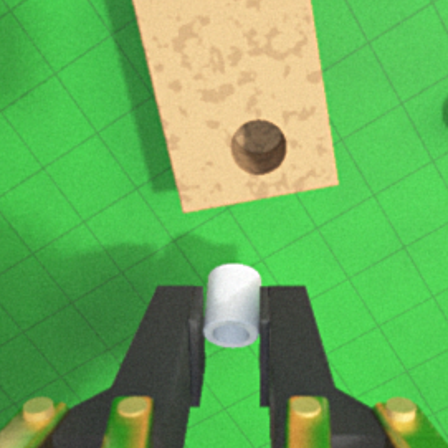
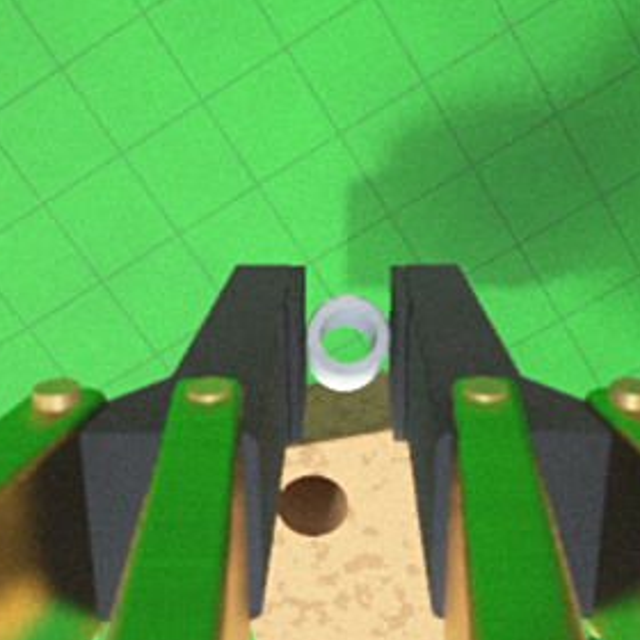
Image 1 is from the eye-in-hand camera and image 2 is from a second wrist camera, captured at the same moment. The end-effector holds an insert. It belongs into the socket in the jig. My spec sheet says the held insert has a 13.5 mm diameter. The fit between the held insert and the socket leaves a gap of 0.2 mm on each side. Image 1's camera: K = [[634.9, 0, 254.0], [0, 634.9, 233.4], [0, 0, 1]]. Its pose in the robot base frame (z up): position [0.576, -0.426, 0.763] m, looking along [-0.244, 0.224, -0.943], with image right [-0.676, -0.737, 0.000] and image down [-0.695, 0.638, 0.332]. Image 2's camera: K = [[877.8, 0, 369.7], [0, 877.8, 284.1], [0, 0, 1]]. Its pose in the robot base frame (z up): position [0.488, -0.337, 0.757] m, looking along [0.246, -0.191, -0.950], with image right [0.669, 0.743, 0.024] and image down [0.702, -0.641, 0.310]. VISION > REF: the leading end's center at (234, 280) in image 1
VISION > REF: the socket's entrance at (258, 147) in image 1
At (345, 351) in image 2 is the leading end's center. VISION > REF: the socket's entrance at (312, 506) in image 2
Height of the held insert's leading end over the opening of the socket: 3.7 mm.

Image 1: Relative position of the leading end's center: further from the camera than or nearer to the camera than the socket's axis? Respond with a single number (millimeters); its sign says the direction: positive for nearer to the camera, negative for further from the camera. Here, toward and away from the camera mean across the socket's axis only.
-33.8

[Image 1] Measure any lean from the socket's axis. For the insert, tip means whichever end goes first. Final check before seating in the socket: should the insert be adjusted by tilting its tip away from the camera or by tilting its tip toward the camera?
It should be adjusted by tilting its tip 32° away from the camera.

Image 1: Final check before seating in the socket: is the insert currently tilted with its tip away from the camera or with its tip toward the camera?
It is tilted with its tip 32° toward the camera.

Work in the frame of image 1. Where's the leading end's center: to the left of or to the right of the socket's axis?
left
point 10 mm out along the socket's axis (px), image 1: (259, 156)
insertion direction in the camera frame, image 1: [0.00, -0.33, 0.94]
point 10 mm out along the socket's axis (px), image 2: (310, 536)
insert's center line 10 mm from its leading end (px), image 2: (347, 342)
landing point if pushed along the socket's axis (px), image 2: (345, 344)
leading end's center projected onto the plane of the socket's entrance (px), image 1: (235, 274)

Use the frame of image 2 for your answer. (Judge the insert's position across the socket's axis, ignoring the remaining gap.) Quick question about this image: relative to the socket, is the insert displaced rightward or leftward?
It's displaced rightward.
